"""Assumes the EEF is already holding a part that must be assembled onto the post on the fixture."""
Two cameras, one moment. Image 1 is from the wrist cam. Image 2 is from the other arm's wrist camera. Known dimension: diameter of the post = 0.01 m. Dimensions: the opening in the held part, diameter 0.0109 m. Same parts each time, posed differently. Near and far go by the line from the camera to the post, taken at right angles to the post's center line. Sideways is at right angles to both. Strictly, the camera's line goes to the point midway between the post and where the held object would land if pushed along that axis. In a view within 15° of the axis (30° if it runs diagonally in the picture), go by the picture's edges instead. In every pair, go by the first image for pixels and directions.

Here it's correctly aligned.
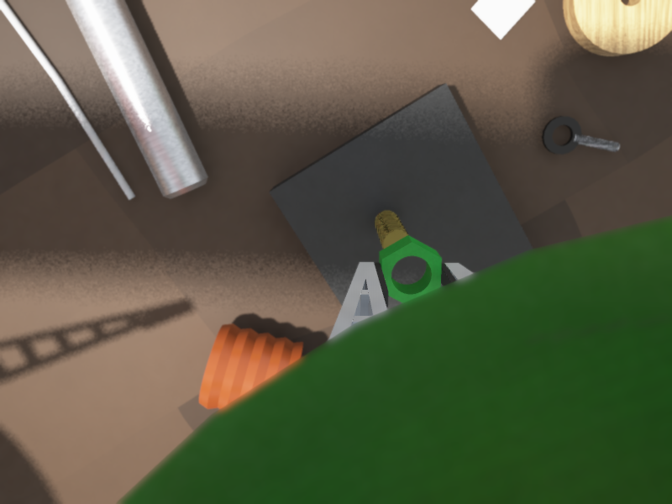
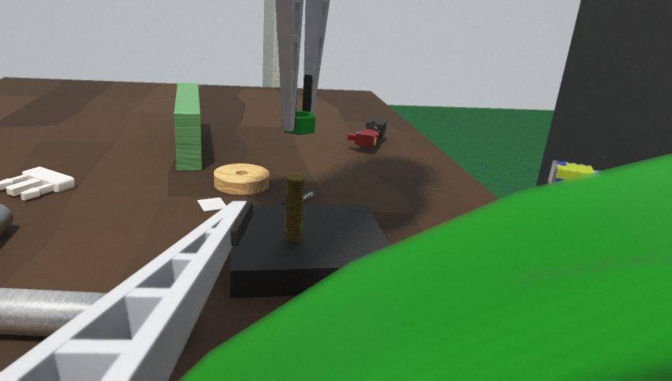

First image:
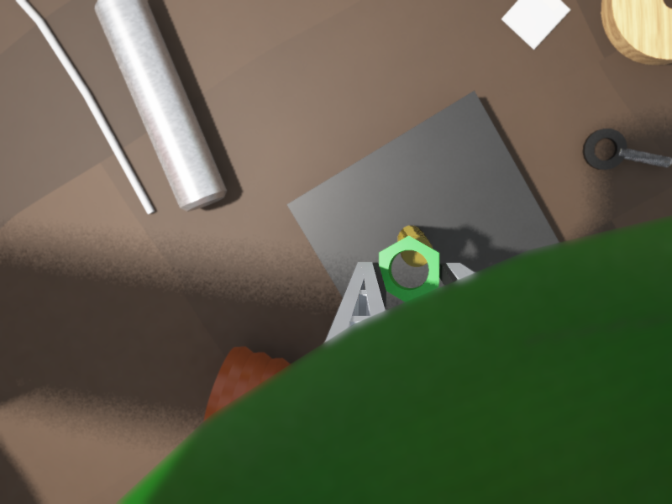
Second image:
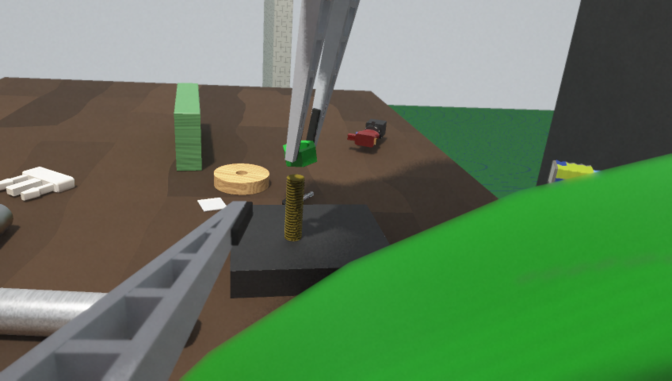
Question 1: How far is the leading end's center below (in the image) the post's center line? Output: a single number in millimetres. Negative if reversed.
4
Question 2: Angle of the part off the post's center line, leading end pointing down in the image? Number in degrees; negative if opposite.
8
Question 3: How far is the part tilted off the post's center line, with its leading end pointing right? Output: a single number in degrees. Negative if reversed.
6
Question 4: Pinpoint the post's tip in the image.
[416, 251]

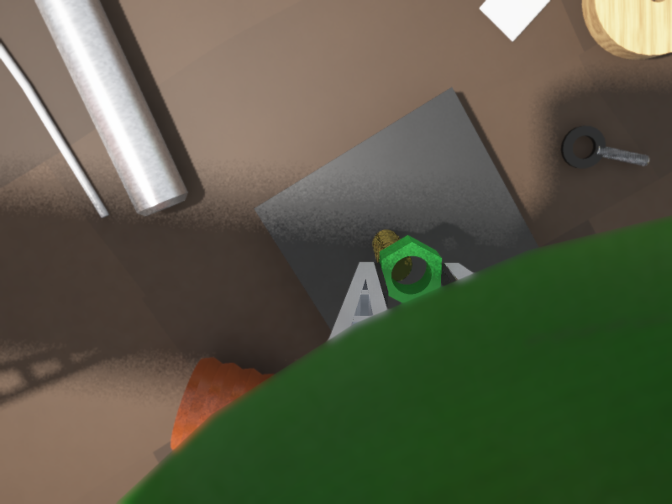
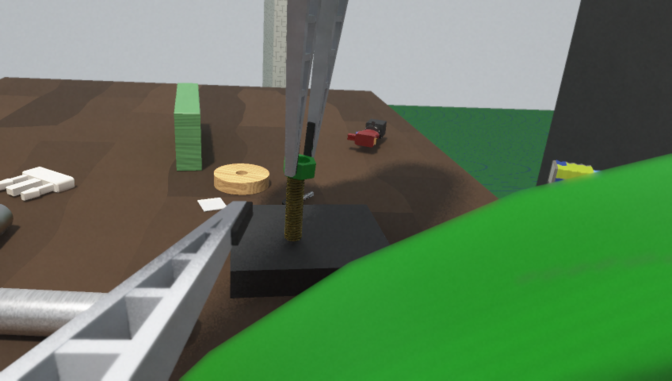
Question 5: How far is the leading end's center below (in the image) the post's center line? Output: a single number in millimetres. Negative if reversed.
0
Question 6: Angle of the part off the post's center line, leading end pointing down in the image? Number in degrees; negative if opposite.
-4
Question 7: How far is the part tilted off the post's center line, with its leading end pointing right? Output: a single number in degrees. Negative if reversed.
-1
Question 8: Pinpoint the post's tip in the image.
[395, 265]

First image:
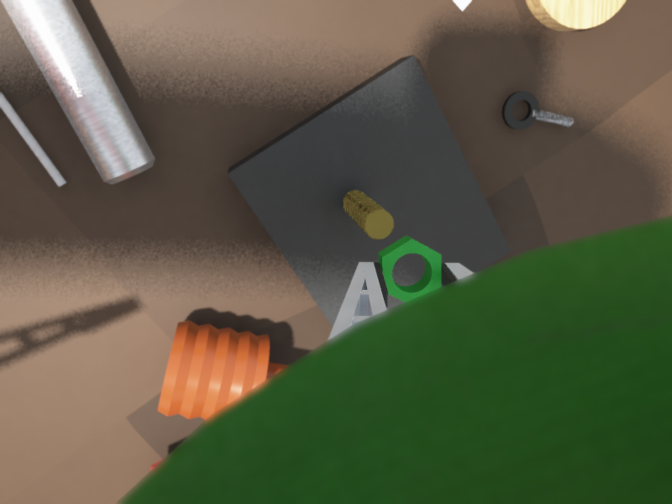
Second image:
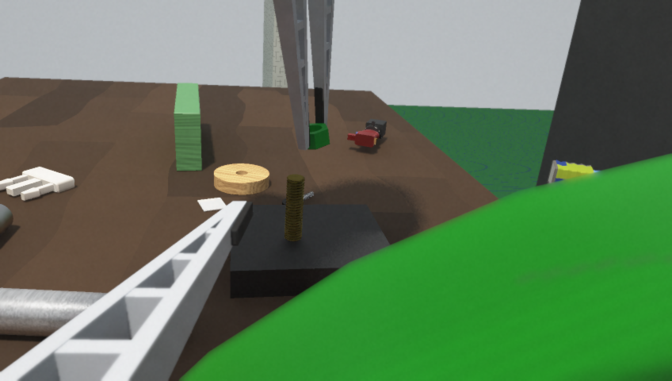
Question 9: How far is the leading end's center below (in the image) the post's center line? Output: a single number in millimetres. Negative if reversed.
8
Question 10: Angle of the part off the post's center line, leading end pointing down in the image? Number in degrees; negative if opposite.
8
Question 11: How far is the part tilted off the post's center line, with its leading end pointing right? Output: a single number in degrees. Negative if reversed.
7
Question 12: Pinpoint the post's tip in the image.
[379, 225]
